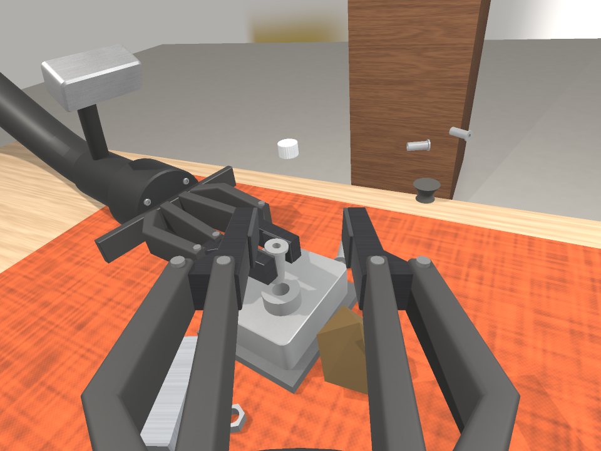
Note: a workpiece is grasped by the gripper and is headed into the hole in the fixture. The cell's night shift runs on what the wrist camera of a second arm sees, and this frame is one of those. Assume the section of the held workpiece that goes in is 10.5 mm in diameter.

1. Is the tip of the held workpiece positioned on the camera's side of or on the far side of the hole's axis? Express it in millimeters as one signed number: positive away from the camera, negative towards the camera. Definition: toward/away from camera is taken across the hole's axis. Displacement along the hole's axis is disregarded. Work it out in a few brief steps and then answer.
Tip at (276, 278), hole at (280, 289)
Gap along the axis ≈ 7.6 mm
Pushed straight in, it lands at (277, 287)
Its miss has a component of 2.6 px away from the camera
Scale that way ≈ 1.11 px/mm
Offset = 2.6 / 1.11 = 2.3 mm
Answer: 2.3
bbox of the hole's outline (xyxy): [271, 282, 289, 295]
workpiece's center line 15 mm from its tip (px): (276, 260)
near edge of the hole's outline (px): (281, 295)
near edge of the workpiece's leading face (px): (277, 284)
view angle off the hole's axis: 45°
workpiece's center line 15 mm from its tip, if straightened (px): (273, 260)
